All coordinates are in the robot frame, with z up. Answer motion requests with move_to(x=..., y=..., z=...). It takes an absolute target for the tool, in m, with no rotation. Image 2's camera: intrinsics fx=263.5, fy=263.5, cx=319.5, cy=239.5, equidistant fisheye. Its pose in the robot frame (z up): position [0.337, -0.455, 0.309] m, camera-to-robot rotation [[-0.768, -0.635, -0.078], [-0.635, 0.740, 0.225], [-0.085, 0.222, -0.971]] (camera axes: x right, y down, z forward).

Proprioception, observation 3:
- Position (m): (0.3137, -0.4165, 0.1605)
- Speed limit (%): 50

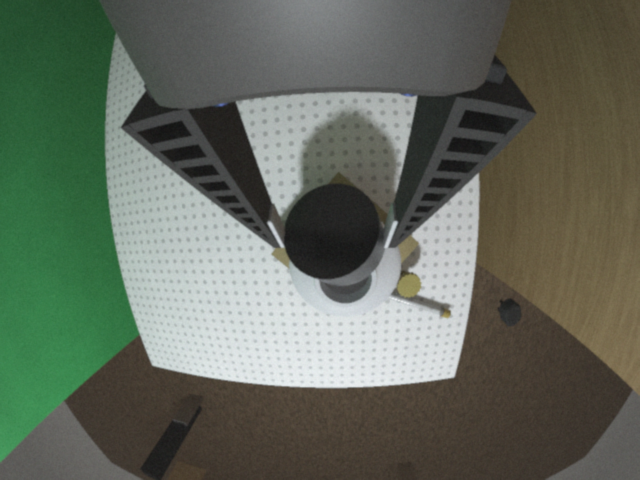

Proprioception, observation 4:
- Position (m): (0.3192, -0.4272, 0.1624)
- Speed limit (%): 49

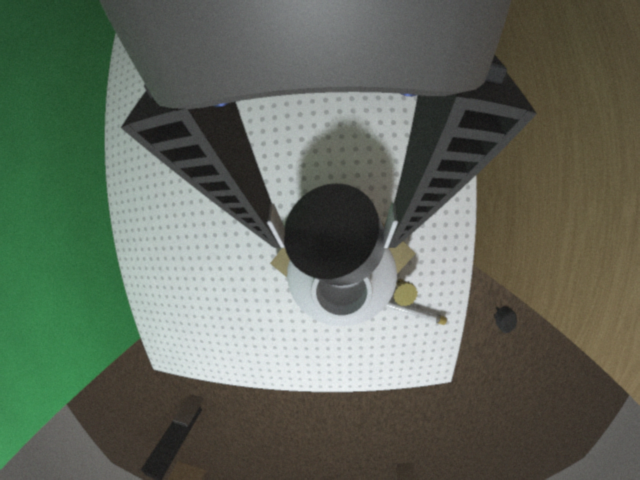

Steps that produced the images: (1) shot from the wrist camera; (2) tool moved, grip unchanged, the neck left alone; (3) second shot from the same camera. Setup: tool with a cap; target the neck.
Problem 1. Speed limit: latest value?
49%

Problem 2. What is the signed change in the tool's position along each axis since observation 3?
(0.0055, -0.0107, 0.0019)

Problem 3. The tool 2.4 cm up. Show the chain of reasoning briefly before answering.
Now at (0.3192, -0.4272, 0.1624)
Move by (0.0000, 0.0000, 0.0240)
x: 0.3192 + 0.0000 = 0.3192
y: -0.4272 + 0.0000 = -0.4272
z: 0.1624 + 0.0240 = 0.1864
Answer: move_to(x=0.3192, y=-0.4272, z=0.1864)
